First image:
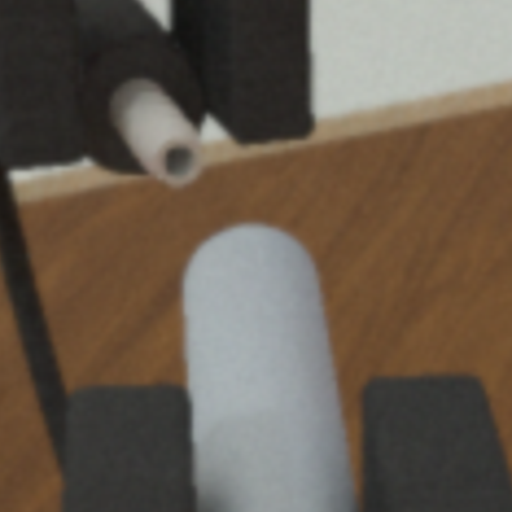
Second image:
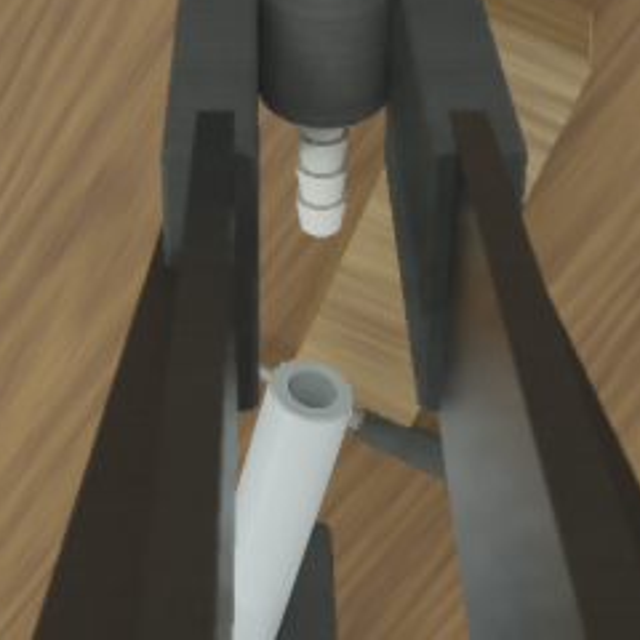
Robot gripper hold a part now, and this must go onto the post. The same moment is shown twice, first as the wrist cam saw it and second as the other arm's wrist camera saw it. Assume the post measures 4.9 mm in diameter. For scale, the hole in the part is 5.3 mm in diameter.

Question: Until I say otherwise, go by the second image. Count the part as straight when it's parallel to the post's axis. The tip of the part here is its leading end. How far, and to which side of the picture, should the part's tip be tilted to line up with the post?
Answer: 12° to the left
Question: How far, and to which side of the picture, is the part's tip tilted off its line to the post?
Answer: 12° to the right
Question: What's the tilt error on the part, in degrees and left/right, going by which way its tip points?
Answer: 12° right
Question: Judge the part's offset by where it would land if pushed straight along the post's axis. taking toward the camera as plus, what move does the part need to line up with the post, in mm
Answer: +1.8 mm
